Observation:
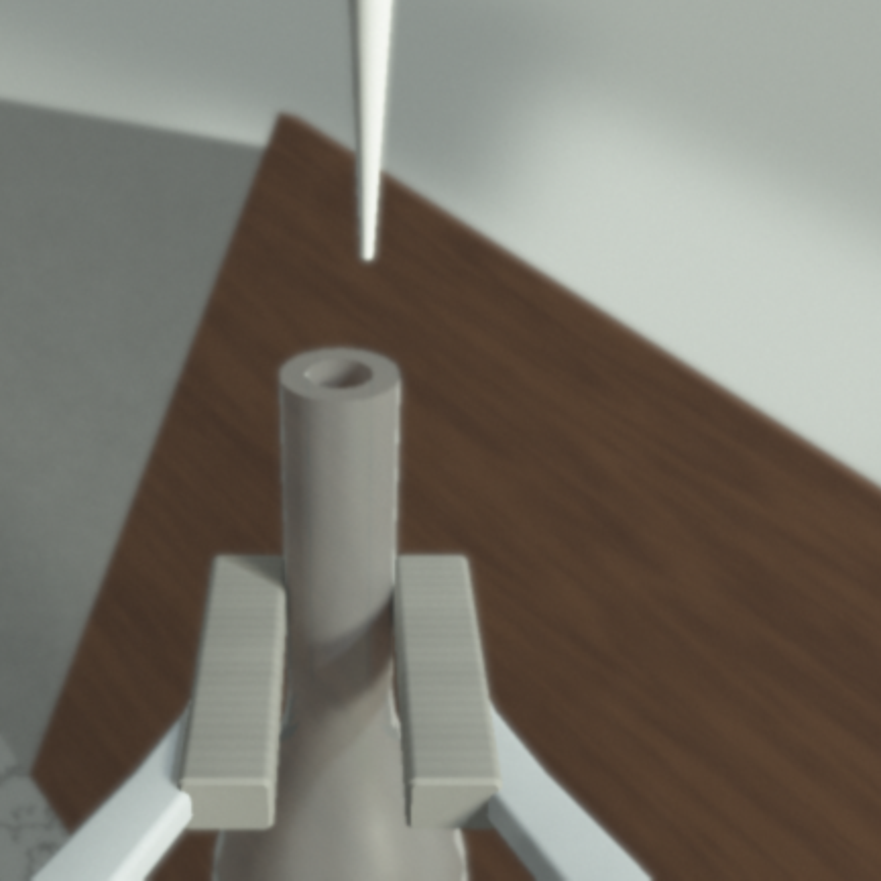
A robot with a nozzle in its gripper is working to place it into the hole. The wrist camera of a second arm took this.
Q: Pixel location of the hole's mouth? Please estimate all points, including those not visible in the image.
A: (339, 373)
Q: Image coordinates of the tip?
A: (366, 256)
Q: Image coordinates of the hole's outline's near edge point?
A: (339, 388)
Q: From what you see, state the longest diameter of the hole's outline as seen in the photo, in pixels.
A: 66
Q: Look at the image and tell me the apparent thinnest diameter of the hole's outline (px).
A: 29
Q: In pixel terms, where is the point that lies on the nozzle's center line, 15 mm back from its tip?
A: (368, 125)
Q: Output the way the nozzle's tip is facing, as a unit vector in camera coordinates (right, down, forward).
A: [0.00, 0.89, 0.45]
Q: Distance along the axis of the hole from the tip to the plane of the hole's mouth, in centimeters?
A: 1.55 cm
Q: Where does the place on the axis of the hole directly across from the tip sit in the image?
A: (339, 252)
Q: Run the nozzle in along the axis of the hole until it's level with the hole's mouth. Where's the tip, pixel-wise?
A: (365, 379)
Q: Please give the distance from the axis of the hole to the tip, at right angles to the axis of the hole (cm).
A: 0.34
